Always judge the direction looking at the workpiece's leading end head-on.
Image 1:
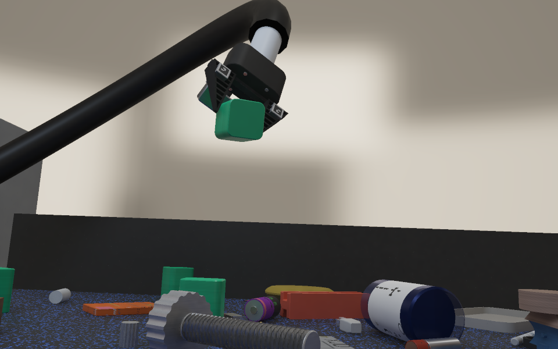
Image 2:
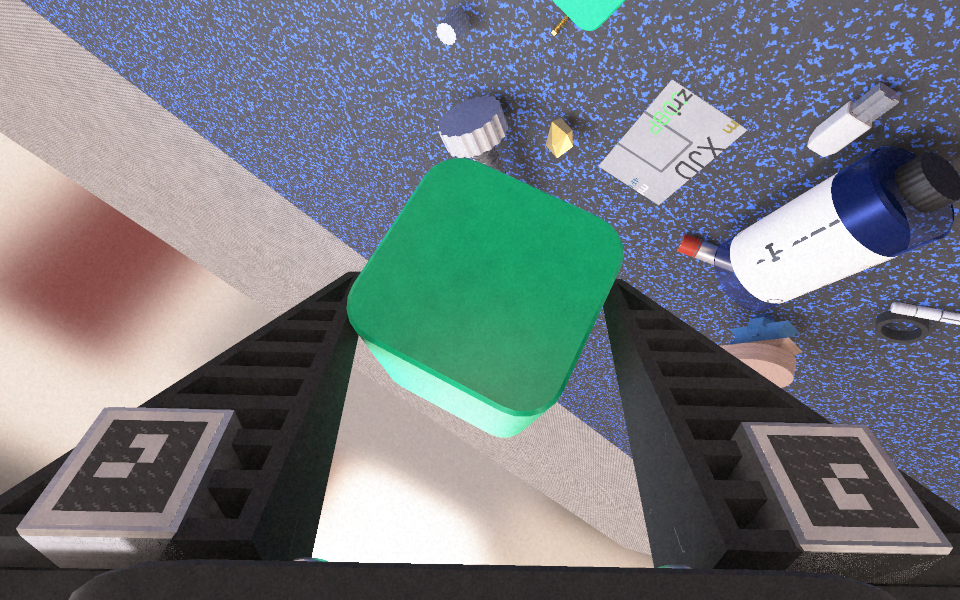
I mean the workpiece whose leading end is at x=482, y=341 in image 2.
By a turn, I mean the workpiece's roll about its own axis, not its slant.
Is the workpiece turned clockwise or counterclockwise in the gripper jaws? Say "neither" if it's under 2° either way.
counterclockwise
